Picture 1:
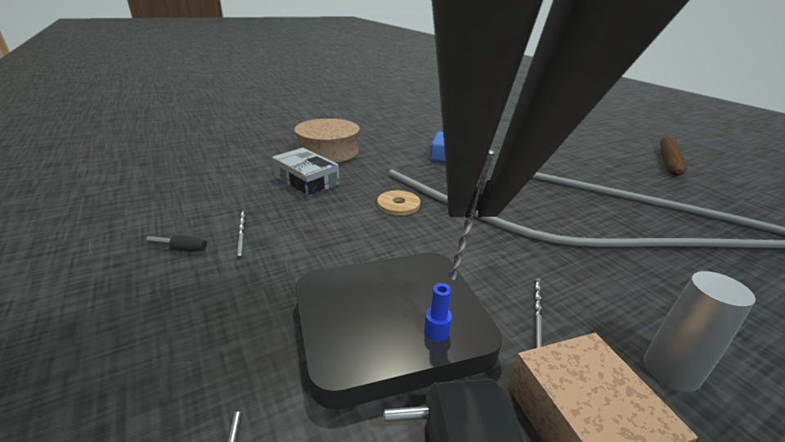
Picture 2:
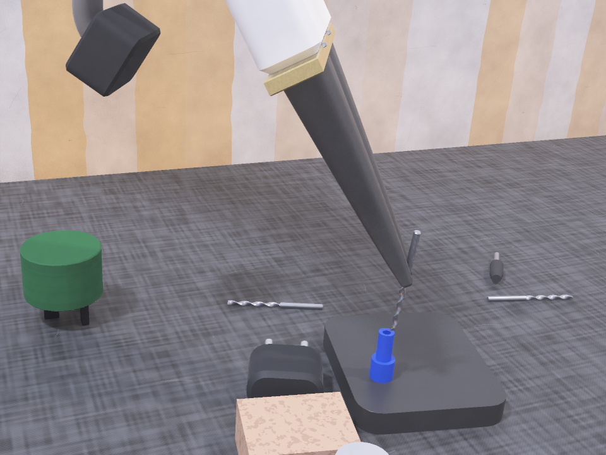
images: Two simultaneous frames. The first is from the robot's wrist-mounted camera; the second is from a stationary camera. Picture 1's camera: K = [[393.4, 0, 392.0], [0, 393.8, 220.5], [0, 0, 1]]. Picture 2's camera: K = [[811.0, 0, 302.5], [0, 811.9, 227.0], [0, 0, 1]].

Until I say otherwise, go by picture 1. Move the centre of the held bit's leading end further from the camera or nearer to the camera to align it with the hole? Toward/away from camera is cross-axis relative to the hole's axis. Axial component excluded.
nearer
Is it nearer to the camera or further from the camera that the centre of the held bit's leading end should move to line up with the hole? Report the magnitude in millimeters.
nearer, 3.4 mm
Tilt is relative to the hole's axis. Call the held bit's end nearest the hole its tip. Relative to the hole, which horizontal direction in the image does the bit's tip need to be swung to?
Right
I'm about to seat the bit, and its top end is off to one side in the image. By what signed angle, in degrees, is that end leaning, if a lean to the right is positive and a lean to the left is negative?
7°
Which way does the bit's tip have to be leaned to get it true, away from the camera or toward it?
Away
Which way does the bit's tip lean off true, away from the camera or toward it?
Toward
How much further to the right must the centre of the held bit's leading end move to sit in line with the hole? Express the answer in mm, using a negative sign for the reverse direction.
-3.4
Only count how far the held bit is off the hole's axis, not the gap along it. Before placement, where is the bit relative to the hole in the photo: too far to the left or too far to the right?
It's too far to the right.
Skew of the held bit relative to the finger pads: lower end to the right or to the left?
left
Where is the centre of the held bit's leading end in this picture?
(451, 277)
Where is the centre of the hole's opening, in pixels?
(442, 289)
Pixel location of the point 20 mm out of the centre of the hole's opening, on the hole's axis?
(447, 251)
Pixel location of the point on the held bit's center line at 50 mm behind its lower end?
(484, 170)
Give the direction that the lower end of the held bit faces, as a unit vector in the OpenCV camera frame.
[-0.18, 0.88, 0.45]
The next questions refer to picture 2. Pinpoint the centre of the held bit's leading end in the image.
(393, 329)
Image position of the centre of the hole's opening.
(386, 332)
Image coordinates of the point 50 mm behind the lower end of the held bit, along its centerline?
(414, 245)
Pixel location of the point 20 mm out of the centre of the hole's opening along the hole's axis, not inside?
(391, 296)
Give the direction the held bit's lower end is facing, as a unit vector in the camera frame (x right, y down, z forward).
[-0.13, 0.83, 0.54]
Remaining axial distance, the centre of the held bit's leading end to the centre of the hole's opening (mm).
4.2 mm
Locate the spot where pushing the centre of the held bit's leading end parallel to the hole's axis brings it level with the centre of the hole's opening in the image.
(392, 336)
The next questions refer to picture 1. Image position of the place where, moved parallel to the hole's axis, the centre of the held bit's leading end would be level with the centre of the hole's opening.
(450, 285)
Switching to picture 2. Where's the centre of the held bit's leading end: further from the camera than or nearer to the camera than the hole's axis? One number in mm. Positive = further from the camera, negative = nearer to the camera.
-3.9
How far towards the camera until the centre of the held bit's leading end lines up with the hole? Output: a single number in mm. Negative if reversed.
-3.9
